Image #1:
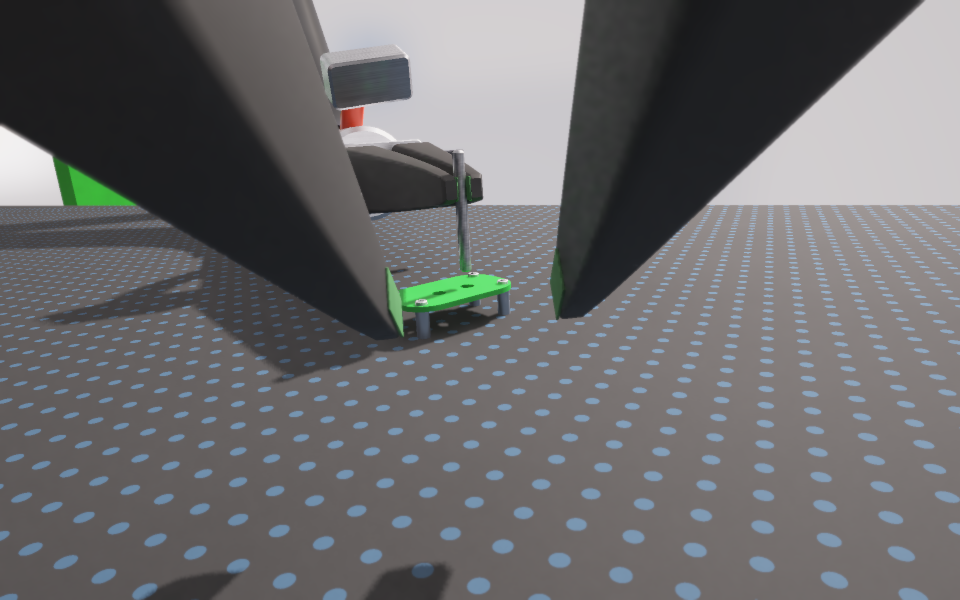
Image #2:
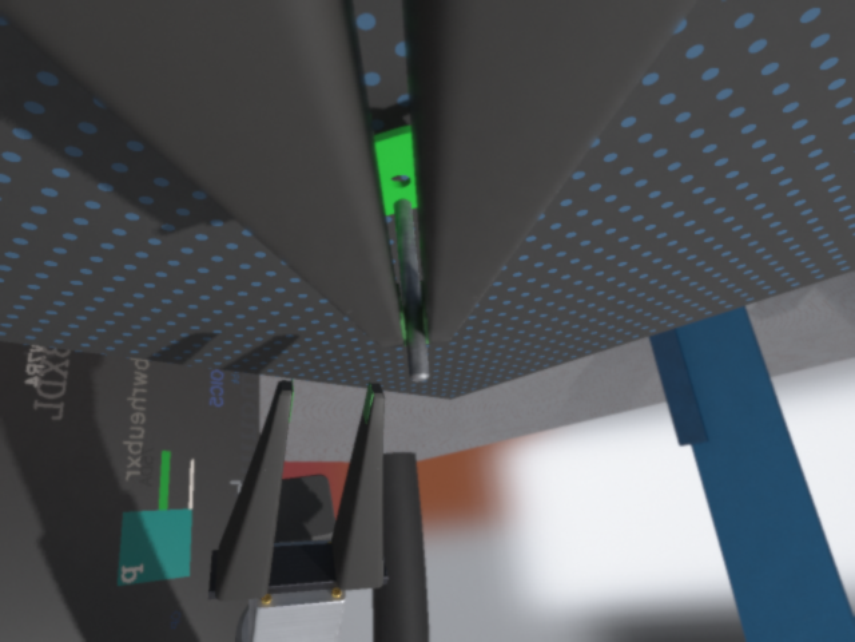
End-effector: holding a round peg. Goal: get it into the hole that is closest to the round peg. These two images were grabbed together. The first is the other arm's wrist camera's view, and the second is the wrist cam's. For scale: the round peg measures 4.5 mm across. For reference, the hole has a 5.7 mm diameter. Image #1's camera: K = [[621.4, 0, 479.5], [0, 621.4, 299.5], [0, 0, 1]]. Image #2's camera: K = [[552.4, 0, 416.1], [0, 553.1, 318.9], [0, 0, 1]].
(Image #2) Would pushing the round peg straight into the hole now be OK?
Yes. It's lined up and straight, so push it straight in.
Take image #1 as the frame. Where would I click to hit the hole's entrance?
(467, 286)
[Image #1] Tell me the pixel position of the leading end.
(465, 271)
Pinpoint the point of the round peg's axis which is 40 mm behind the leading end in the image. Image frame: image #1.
(458, 167)
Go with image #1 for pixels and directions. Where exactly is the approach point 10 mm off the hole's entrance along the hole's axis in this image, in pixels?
(465, 261)
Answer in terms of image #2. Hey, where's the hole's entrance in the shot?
(400, 181)
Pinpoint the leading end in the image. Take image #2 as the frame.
(402, 201)
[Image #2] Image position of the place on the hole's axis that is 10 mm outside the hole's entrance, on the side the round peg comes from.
(403, 215)
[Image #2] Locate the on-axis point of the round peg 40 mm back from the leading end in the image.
(417, 353)
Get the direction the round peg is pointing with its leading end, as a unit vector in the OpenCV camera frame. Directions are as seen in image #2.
[-0.09, -0.94, 0.34]
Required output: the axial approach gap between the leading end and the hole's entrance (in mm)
6.1 mm
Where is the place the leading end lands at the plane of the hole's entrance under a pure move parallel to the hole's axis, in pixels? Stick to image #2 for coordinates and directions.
(399, 181)
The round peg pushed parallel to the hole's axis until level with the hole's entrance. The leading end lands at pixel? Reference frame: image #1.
(466, 286)
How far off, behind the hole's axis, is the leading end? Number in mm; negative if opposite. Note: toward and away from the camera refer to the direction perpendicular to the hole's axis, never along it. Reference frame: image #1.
0.0
